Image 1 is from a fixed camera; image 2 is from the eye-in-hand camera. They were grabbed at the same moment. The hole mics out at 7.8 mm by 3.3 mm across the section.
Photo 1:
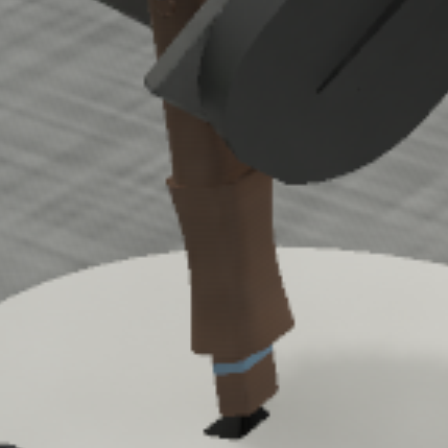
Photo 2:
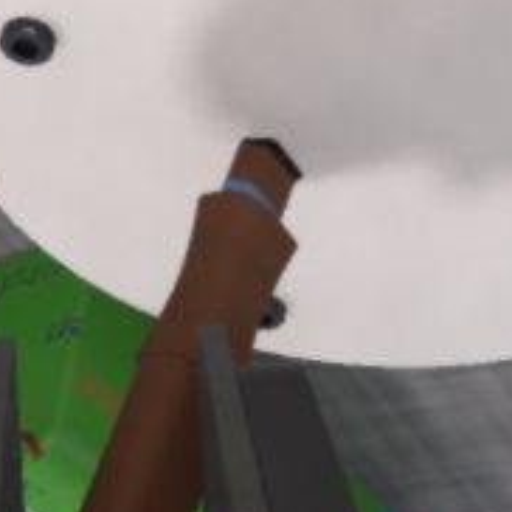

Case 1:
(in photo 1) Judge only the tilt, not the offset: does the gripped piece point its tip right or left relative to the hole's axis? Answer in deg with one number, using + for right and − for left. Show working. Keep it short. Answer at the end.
Tip at (252, 402)
30 mm back along its center line: (205, 67)
If it were straight, that would be at (291, 81)
The difference has a component of 87.8 px left
At about 12.34 px/mm, that's 87.8 / 12.34 = 7.1 mm
Its tail end leans asin(7.1 / 30) = 14° that way, so its tip points right
Answer: 14
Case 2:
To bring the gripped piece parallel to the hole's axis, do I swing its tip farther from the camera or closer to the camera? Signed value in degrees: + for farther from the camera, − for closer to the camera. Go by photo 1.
7
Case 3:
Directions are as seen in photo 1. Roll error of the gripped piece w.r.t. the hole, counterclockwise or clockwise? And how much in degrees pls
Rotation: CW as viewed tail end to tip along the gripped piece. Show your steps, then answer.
Across its tip, its midline runs from (239, 400) to (265, 403)
Matched to the hole, that would run from (239, 400) to (265, 403)
So it's rolled about 0°
Answer: 0°
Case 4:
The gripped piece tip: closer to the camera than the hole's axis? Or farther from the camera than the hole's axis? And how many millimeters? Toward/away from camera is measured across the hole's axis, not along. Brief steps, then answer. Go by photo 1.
Photo 1: tip at (252, 402), hole at (239, 421)
Photo 2: tip at (270, 165), hole at (274, 161)
Let g be the gap along the axis, d the offset away from photo 1's camera, and s the offset to the right in photo 1
s ≈ 0.9 mm
In photo 1 it looks 1.8 mm out along the axis: 0.87 g + 0.5 d = 1.8
In photo 2 it looks -0.3 mm across the axis (right is positive): -0.84 d + 0.54 s = -0.3
Solving: g = 1.5 mm, d = 0.9 mm
Answer: 0.9 mm farther
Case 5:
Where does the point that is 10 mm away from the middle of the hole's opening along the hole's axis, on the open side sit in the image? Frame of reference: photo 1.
(251, 319)
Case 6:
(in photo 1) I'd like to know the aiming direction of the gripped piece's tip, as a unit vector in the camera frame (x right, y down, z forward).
[0.18, 0.90, 0.39]
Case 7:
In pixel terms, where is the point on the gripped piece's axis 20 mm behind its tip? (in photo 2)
(192, 369)
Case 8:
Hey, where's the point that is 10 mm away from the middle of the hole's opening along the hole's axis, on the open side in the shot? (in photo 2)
(265, 253)
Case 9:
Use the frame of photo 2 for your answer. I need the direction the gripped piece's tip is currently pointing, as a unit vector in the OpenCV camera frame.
[0.35, -0.73, 0.59]
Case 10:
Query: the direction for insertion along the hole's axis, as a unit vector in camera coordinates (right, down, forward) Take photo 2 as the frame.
[0.12, -0.68, 0.72]
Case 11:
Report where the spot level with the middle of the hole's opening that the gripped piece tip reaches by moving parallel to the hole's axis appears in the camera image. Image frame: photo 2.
(271, 152)
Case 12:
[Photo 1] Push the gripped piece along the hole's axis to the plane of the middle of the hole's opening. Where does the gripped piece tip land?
(250, 416)
